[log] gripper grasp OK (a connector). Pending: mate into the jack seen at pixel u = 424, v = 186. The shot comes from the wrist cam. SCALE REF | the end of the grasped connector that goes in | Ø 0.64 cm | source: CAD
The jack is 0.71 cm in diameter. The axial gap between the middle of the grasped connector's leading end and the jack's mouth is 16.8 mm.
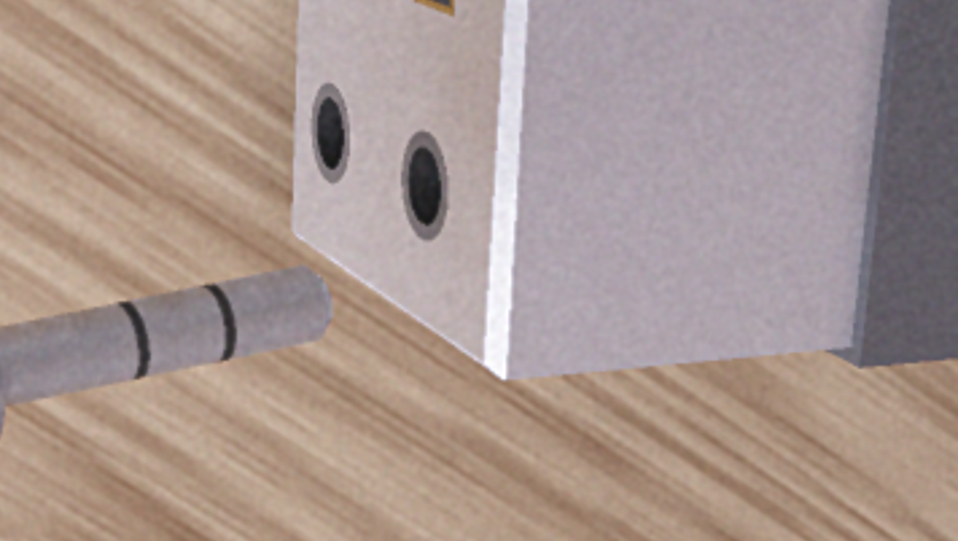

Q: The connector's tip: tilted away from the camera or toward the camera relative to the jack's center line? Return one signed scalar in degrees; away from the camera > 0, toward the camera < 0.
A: 6
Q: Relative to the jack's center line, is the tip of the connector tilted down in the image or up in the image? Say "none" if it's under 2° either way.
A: Up
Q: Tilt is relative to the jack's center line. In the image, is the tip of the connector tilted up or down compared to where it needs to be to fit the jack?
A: up
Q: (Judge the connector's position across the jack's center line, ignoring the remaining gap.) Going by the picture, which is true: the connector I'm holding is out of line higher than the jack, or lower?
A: lower
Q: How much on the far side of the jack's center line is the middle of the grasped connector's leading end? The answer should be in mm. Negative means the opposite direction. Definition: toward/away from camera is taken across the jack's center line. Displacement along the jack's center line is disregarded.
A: -16.4
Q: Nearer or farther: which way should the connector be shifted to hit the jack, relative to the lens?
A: Farther
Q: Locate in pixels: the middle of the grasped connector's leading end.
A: (318, 301)
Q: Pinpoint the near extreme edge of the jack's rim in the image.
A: (441, 183)
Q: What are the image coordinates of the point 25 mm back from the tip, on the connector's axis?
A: (34, 360)
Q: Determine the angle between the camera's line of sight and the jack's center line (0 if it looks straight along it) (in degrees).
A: 67°
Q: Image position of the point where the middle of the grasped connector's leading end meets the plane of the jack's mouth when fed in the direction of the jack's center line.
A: (515, 283)
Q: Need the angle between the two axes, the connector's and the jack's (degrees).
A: 9°
